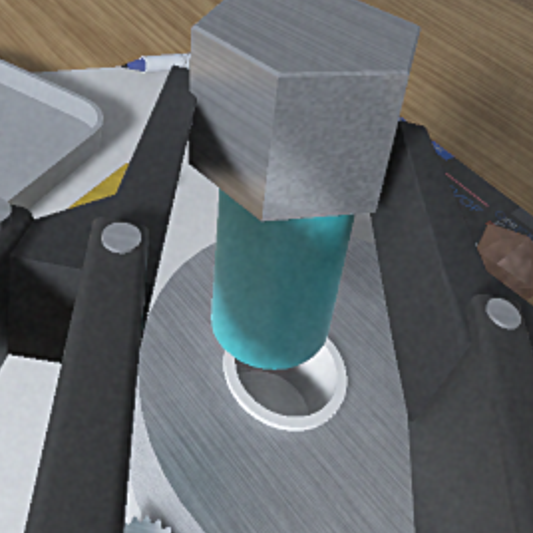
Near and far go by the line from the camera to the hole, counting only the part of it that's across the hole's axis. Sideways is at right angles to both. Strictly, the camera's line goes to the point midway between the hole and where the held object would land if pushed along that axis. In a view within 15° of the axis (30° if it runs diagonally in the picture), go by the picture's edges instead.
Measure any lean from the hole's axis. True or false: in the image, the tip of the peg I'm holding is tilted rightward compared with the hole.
True
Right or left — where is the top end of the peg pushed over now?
It is pushed over to the left.
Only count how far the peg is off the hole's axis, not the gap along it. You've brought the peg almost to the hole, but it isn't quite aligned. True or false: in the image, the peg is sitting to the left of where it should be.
True
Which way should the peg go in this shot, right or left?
It should go right.
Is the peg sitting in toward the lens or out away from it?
in
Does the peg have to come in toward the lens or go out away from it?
out
